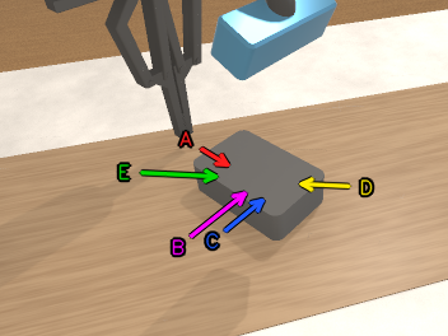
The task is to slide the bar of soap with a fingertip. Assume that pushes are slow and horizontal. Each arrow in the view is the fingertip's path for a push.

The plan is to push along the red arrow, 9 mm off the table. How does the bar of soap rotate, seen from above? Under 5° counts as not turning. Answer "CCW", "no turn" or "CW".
no turn
